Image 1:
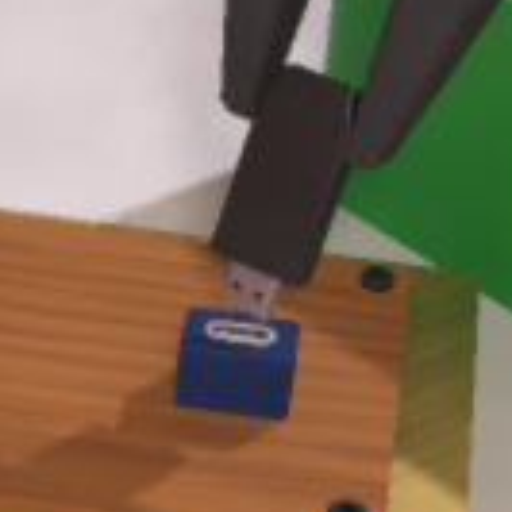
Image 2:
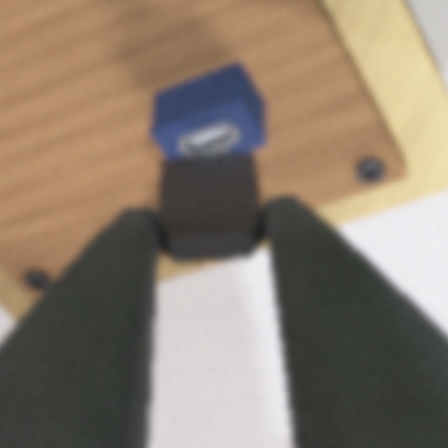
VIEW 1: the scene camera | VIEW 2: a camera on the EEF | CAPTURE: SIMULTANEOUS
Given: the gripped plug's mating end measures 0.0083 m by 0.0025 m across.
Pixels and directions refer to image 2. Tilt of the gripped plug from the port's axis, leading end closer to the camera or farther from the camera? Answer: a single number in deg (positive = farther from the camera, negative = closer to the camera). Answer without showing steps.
21
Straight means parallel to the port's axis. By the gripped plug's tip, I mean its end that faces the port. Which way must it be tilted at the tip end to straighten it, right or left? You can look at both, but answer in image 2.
right
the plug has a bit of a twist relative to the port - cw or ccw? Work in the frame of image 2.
cw
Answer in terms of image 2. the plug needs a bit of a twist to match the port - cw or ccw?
ccw
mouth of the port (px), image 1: (240,332)
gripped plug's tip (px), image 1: (243,310)
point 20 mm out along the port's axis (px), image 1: (252,216)
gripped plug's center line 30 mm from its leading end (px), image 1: (310,119)
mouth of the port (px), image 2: (208,140)
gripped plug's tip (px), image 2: (208,155)
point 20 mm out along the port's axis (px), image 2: (204,224)
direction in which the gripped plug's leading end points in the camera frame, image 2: [0.05, -0.34, 0.94]
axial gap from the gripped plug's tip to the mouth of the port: 4 mm
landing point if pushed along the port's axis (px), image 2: (209,139)
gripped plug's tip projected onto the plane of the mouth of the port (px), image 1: (241,332)
